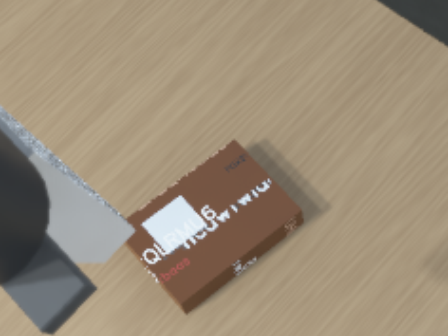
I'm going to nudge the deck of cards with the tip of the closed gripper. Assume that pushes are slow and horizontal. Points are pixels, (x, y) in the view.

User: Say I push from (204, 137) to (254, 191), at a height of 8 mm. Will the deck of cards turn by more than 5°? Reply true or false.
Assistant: true
